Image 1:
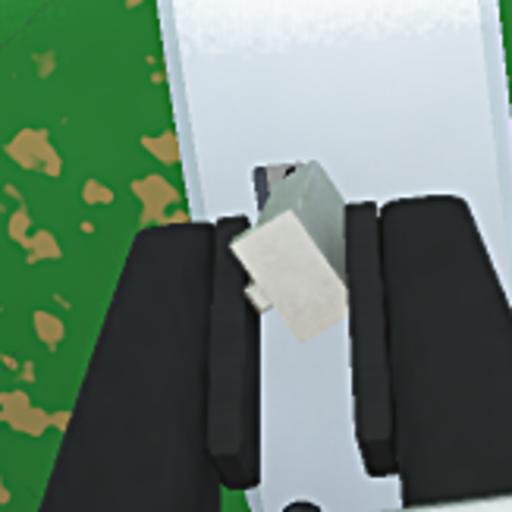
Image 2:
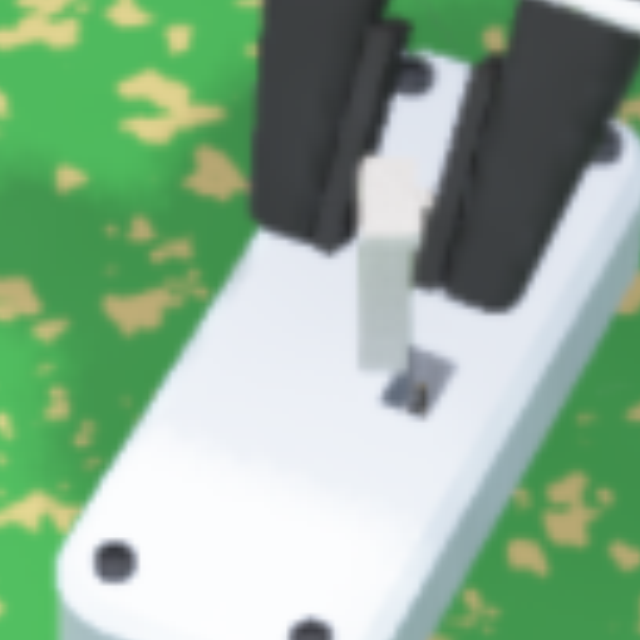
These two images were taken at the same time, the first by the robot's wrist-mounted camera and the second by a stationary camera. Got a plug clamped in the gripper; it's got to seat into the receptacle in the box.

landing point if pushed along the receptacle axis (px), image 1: (321, 190)
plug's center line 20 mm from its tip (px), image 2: (389, 195)
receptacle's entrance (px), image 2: (418, 382)
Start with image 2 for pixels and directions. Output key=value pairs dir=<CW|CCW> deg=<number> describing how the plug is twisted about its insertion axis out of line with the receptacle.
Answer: dir=CCW deg=26
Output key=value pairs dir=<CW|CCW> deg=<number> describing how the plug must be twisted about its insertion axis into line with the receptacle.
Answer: dir=CW deg=26
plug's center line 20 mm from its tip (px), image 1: (295, 277)
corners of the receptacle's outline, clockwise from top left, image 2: (410, 344), (460, 363), (426, 421), (376, 402)
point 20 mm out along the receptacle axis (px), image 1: (257, 280)
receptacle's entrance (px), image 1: (284, 204)
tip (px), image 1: (317, 204)
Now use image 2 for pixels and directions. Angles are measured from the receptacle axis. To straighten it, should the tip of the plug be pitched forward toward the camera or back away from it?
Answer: The tip should be pitched forward toward the camera.
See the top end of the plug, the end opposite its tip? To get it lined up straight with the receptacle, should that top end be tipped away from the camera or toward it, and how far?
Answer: Away from the camera, 2 degrees.
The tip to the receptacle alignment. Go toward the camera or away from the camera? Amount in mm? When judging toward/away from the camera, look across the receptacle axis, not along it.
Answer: toward, 0.4 mm
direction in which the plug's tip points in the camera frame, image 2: [0.03, 0.46, 0.89]
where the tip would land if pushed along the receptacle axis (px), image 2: (379, 376)
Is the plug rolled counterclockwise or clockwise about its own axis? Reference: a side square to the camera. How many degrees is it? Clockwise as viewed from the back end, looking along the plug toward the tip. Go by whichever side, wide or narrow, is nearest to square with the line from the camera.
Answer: counterclockwise, 3°
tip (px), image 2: (382, 342)
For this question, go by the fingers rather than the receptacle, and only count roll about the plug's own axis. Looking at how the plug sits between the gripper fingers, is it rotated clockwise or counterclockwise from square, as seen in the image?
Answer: Counterclockwise
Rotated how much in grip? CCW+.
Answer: +26°
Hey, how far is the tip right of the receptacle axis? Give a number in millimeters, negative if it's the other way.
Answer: -3.5
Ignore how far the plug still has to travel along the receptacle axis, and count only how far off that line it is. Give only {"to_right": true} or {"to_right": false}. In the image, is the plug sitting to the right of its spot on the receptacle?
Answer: {"to_right": false}
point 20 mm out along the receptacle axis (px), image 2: (431, 234)
